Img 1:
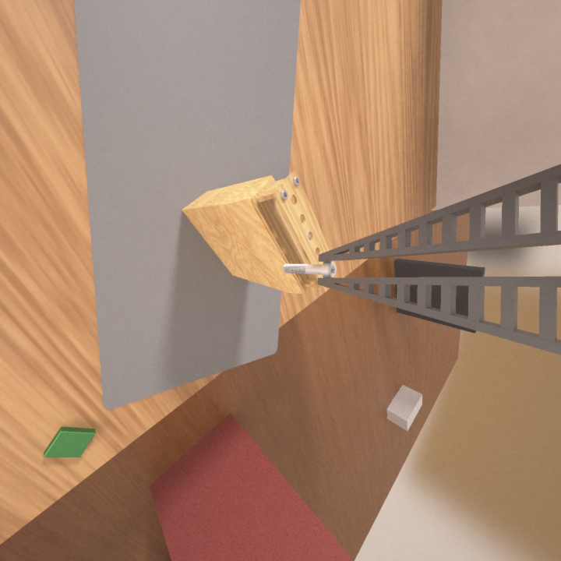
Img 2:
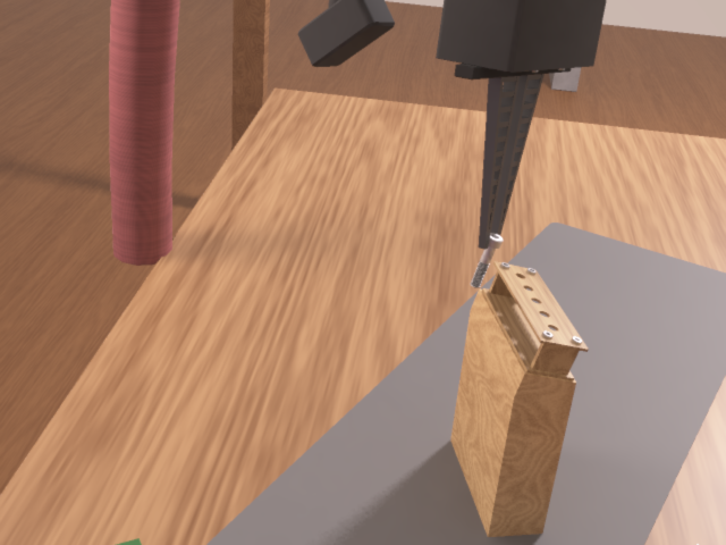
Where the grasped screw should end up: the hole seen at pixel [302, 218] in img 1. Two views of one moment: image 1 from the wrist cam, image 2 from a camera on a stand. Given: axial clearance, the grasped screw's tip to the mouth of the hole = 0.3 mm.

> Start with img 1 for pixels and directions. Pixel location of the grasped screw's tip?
(285, 268)
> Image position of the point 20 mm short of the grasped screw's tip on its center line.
(313, 269)
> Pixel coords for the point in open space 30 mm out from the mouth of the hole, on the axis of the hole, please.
(343, 211)
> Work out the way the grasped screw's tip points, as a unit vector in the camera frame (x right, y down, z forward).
[-0.79, -0.06, 0.60]
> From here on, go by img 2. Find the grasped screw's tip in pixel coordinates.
(474, 285)
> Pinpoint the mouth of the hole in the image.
(528, 288)
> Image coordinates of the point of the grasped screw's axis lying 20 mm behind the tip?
(487, 255)
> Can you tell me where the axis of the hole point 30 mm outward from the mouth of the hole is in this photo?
(547, 243)
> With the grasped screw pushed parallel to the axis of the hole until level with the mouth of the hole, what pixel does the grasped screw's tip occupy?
(474, 286)
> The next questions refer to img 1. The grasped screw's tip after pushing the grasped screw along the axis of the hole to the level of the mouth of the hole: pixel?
(285, 268)
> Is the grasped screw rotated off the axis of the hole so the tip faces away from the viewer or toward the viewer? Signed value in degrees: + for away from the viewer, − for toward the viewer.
-1
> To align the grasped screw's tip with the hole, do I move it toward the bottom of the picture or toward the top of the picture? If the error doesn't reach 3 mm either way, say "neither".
Up
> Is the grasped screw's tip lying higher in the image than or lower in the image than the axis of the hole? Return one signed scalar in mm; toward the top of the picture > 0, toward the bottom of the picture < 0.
-31.0
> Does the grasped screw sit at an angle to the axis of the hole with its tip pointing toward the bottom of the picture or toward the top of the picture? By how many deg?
3 degrees up
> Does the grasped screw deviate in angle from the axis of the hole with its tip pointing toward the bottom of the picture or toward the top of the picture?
Up
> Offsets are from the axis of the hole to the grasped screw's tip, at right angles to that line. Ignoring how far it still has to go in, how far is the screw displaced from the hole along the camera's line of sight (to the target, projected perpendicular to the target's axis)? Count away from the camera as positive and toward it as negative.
-25.1 mm
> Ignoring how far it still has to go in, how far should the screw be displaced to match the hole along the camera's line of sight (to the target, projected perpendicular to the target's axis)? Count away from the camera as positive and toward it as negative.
+25.1 mm
